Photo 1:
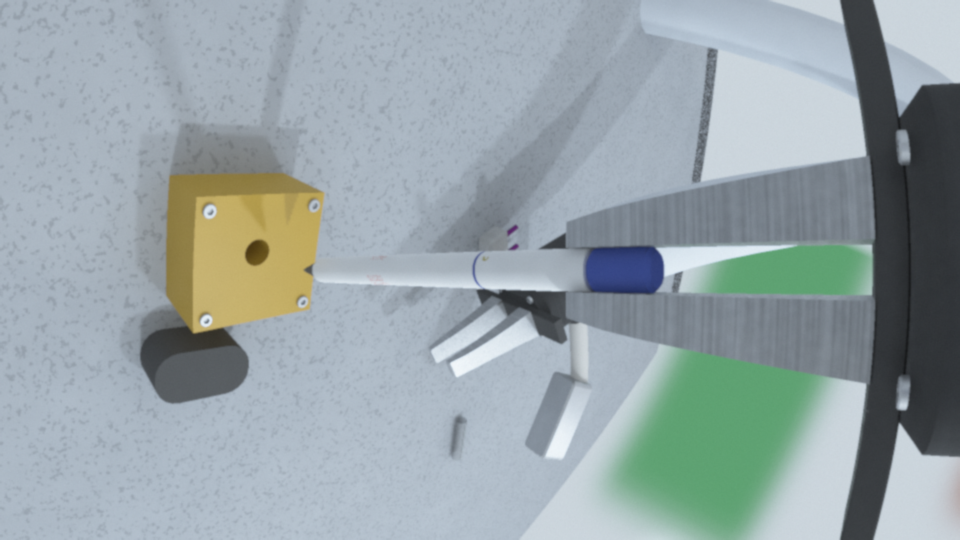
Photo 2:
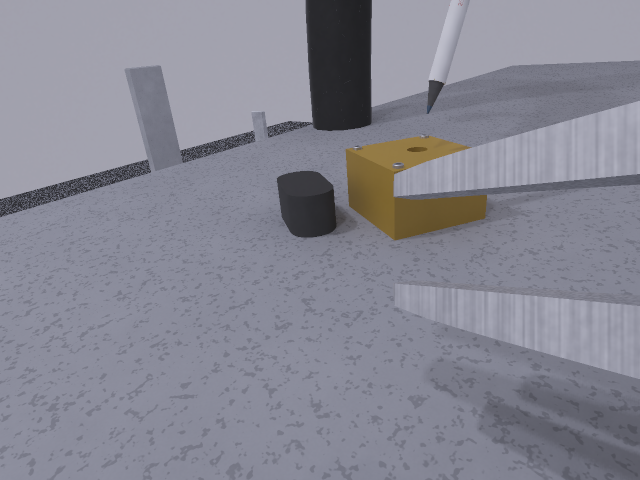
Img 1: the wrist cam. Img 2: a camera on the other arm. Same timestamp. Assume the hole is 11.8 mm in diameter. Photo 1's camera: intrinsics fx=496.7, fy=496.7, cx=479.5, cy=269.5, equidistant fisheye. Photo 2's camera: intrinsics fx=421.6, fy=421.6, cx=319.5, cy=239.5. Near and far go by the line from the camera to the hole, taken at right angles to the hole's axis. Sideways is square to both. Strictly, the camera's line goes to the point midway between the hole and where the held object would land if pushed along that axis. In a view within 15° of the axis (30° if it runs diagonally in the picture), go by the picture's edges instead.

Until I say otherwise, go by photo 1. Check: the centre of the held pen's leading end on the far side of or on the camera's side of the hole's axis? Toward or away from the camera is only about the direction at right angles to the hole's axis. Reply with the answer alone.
far side
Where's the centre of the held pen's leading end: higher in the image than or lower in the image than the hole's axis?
higher
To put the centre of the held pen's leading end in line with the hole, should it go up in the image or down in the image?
down
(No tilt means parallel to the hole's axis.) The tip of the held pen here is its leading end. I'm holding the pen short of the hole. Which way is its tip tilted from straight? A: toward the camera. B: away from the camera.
B
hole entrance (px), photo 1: [257, 252]
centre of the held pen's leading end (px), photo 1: [304, 270]
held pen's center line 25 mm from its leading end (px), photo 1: [334, 270]
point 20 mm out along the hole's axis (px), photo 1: [280, 270]
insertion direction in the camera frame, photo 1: [-0.76, -0.37, 0.53]
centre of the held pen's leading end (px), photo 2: [427, 113]
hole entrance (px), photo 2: [417, 149]
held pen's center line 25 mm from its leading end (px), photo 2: [441, 65]
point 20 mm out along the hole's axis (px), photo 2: [417, 113]
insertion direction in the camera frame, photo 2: [0.09, 0.90, 0.42]
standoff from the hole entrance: 21.0 mm
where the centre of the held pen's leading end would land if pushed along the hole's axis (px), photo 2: [426, 153]
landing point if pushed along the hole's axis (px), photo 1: [278, 251]
